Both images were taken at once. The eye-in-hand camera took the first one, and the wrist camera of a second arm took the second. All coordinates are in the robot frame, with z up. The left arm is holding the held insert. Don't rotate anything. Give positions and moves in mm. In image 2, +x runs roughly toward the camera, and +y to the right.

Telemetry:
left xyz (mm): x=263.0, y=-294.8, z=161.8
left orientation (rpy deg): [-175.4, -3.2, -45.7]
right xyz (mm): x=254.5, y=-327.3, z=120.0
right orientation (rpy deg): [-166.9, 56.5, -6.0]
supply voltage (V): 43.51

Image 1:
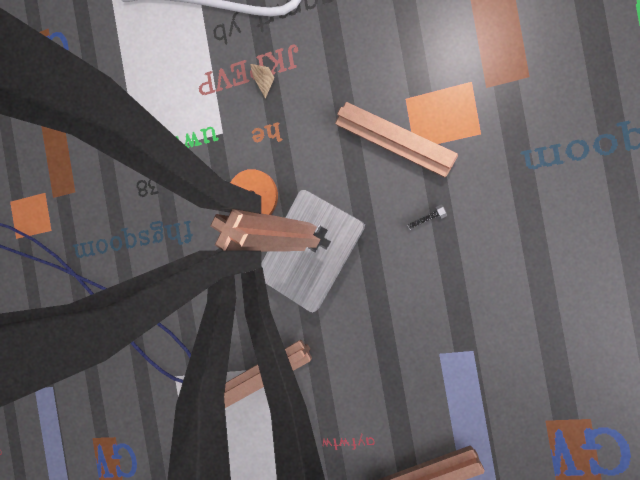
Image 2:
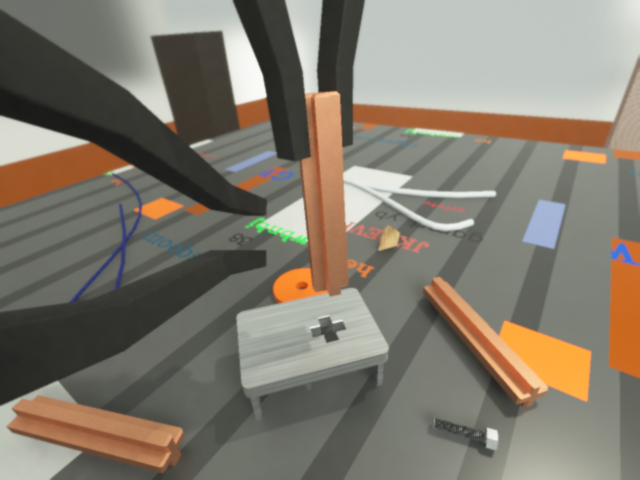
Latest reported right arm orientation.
[-166.9, 56.5, -6.0]
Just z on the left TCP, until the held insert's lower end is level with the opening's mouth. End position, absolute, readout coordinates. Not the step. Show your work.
Now at x=263.0, y=-294.8, z=161.8
Move by x=0.0, y=0.0, z=-27.4
x: 263.0 + 0.0 = 263.0
y: -294.8 + 0.0 = -294.8
z: 161.8 - 27.4 = 134.4
So: x=263.0, y=-294.8, z=134.4
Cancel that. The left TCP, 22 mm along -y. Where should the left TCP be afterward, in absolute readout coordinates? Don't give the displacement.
x=263.0, y=-316.8, z=161.8
